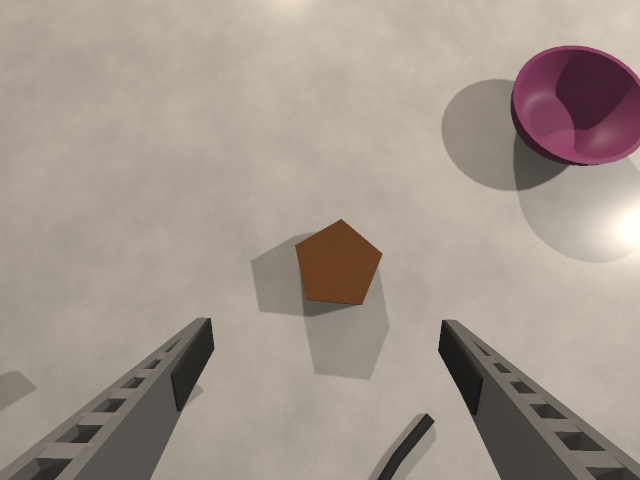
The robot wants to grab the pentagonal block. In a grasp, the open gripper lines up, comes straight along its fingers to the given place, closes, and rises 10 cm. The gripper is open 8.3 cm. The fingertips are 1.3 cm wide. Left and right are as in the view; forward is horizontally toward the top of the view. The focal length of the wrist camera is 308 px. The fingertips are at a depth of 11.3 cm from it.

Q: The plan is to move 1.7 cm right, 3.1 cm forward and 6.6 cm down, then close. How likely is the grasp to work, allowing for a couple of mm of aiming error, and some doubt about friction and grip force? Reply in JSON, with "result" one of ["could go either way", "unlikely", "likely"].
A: {"result": "likely"}

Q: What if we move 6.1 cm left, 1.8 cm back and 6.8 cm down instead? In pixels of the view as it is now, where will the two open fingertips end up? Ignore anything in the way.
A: (148, 356) and (292, 358)

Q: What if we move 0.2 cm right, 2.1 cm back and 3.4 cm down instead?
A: (239, 375) and (420, 377)

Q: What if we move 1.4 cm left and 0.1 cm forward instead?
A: (175, 330) and (400, 332)

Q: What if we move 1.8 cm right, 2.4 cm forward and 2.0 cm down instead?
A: (273, 274) and (460, 275)

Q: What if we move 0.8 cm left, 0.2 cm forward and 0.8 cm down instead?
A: (200, 325) and (411, 327)

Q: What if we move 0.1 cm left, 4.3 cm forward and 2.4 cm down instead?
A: (235, 235) and (410, 236)

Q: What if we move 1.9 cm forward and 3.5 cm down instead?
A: (241, 286) and (410, 287)
